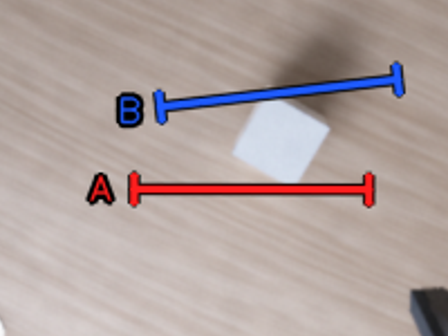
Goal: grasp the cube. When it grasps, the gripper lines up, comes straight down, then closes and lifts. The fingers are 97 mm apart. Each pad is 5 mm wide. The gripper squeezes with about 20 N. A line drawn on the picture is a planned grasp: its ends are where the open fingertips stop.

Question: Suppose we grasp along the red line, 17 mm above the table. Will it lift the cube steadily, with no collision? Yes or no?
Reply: No
